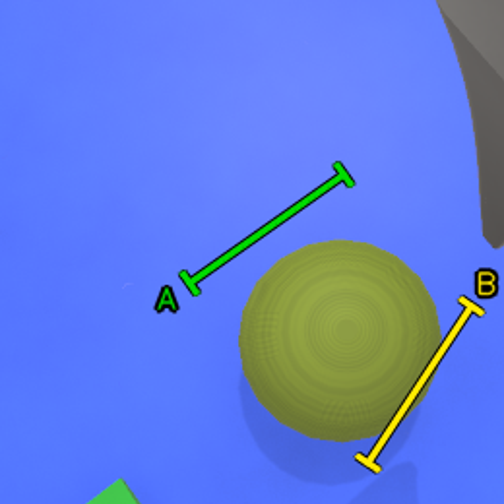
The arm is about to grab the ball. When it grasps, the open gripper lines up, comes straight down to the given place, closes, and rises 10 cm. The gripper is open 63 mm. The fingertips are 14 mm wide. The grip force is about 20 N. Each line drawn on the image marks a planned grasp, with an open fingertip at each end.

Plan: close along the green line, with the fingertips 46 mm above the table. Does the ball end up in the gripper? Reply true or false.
false
